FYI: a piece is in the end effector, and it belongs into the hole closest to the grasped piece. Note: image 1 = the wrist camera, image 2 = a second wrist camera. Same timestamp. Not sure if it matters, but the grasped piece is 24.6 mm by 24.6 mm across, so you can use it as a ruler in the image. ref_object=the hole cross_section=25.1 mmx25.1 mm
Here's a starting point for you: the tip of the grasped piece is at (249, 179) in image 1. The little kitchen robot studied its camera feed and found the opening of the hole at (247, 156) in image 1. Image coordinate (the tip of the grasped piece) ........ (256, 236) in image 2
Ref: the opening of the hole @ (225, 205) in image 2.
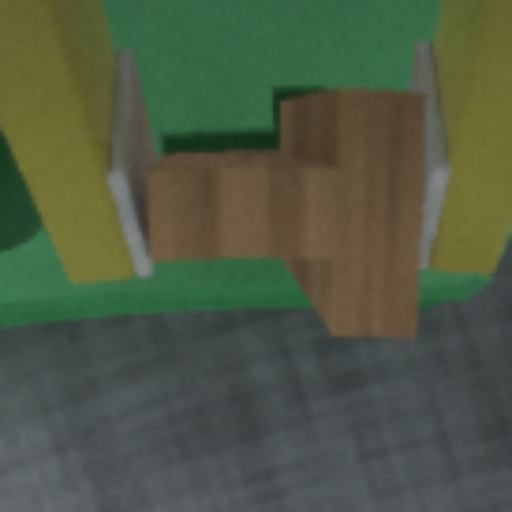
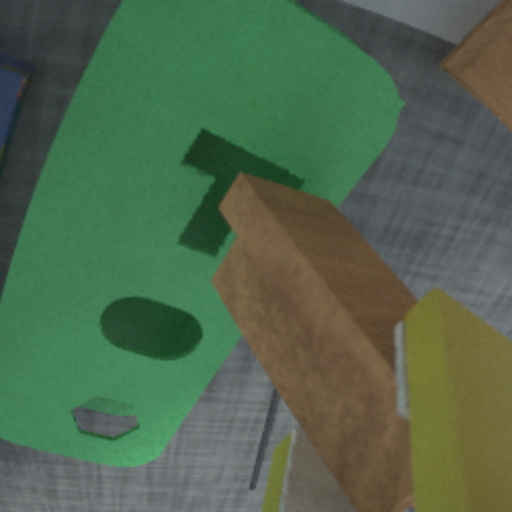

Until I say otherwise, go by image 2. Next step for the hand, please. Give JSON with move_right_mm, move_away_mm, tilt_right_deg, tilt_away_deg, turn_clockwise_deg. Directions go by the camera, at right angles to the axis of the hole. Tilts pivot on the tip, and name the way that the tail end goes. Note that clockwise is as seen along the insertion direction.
{"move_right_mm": -5.2, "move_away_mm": -4.0, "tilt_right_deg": -18, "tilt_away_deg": -11, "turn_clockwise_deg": 0}
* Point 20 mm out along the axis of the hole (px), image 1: (247, 112)
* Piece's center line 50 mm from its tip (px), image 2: (403, 439)
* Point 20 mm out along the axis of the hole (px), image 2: (232, 262)
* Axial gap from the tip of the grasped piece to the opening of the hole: 7.7 mm
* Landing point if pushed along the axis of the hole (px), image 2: (252, 216)
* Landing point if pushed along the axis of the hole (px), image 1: (248, 193)
